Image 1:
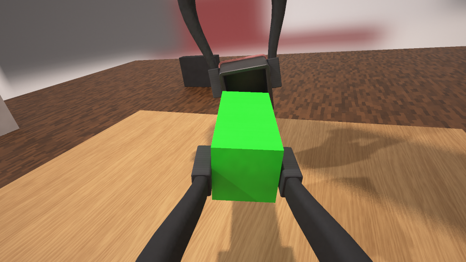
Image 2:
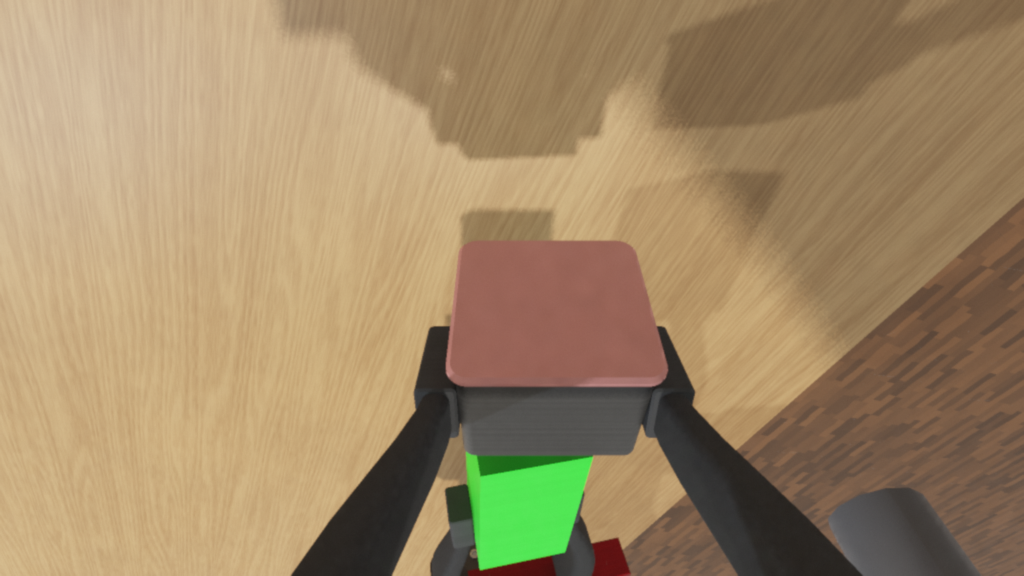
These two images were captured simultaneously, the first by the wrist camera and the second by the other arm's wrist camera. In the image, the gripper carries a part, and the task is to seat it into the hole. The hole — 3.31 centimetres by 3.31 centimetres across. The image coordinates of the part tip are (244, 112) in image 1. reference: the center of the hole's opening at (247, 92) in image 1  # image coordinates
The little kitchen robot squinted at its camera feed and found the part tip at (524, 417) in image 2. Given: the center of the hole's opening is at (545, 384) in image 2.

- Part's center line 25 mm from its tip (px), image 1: (244, 129)
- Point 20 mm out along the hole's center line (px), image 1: (249, 102)
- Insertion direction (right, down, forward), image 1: [0.00, -0.50, 0.86]
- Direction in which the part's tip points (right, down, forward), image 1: [0.04, -0.50, 0.86]
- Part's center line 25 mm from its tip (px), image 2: (520, 459)
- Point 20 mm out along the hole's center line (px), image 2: (541, 426)
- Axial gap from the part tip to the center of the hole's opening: 24 mm
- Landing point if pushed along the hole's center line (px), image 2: (526, 367)
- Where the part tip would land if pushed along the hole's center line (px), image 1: (242, 100)

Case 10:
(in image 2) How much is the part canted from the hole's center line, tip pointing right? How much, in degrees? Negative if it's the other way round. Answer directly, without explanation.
+2.3

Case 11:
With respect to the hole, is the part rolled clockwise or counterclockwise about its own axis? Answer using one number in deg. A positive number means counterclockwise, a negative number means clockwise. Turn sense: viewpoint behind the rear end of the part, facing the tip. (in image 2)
-11.7

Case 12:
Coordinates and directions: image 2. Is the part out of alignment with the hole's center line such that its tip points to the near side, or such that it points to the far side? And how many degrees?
0.8° to the far side

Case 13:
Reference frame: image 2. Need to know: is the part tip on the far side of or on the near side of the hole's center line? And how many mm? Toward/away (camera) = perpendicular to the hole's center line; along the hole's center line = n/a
5 mm to the far side
